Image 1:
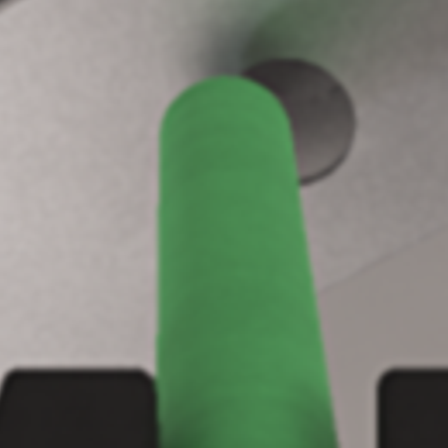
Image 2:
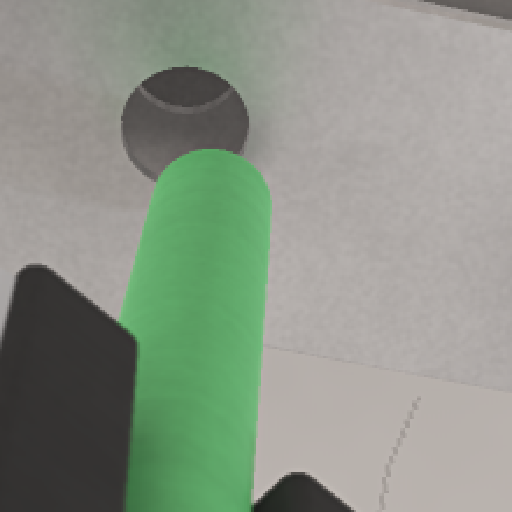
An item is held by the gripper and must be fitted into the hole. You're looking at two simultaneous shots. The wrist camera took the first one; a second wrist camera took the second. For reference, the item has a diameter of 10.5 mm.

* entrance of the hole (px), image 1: [287, 124]
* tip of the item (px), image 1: [224, 139]
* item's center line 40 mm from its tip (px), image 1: [242, 392]
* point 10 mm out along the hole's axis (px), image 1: [282, 170]
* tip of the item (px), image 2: [211, 207]
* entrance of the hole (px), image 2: [185, 129]
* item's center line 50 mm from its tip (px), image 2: [165, 481]
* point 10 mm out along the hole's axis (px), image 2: [184, 171]
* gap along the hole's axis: 7.6 mm
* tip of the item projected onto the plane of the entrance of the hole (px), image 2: [211, 173]
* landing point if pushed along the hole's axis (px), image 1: [231, 105]

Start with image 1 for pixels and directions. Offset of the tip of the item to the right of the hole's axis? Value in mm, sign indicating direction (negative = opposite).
-4.8

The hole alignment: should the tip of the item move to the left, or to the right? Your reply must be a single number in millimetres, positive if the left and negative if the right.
-4.8

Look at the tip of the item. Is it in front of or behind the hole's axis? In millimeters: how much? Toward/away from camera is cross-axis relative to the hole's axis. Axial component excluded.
in front, 0.9 mm

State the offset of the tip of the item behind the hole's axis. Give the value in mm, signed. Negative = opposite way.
-0.9
